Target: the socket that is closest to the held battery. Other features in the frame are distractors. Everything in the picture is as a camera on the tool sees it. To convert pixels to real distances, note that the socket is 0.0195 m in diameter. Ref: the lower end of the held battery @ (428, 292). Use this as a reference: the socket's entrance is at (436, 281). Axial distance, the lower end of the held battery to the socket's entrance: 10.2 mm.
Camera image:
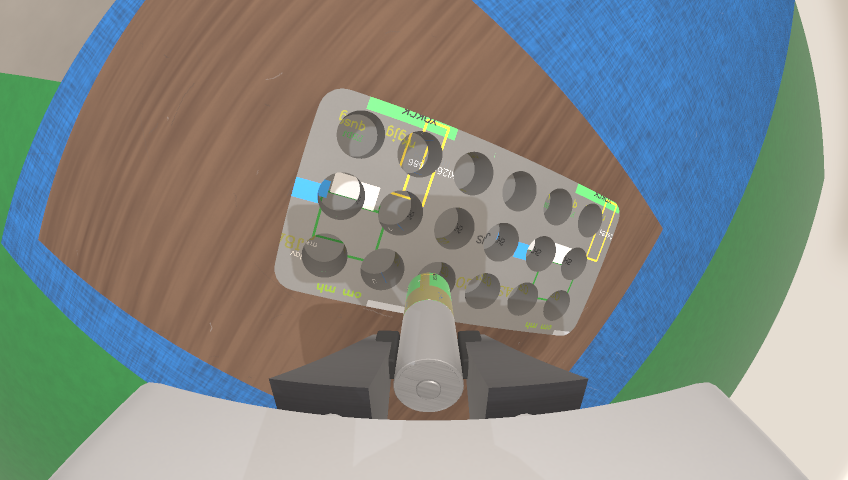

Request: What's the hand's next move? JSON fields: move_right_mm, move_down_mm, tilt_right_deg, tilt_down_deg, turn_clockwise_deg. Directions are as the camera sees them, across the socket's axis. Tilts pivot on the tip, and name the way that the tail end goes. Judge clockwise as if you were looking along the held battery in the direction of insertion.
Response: {"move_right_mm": 6.8, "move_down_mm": 0.1, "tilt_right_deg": 17, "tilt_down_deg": 2, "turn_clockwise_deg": 0}
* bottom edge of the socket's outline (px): (435, 300)
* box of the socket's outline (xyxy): [415, 261, 455, 300]
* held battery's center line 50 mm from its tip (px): (428, 356)
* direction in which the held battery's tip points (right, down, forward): [0.00, -0.22, 0.97]
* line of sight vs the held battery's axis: 23°
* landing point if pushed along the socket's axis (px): (421, 283)
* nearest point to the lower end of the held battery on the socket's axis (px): (443, 290)
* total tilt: 17°
